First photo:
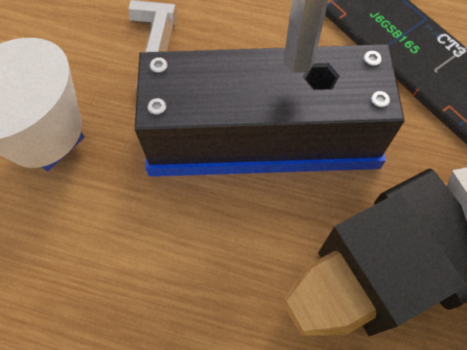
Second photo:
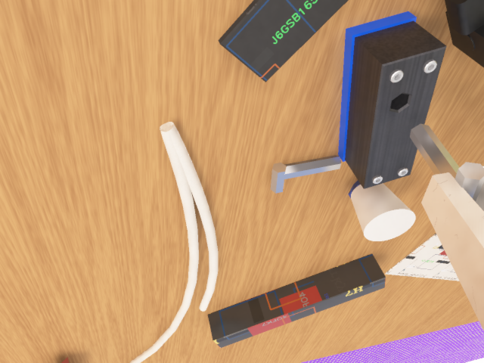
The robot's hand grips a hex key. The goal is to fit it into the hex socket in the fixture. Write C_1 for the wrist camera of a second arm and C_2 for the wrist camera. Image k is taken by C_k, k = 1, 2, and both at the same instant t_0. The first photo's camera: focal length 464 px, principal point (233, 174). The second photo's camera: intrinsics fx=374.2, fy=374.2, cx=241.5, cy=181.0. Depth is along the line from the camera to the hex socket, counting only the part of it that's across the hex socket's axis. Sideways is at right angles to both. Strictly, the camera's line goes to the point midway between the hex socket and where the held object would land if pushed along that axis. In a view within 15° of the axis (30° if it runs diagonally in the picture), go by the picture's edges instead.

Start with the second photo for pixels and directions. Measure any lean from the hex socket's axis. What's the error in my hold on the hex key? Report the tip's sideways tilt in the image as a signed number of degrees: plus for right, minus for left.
5°
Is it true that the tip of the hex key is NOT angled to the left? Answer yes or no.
yes
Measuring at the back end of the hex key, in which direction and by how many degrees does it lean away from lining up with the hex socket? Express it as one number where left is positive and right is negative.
+5°
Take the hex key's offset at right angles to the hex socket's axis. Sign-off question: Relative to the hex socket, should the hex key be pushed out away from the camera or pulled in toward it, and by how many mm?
In toward the camera, 7.5 mm
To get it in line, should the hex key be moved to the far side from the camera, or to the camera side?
To the camera side, 7.5 mm.
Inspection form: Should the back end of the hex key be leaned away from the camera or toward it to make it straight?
The back end should be leaned 6° away from the camera.
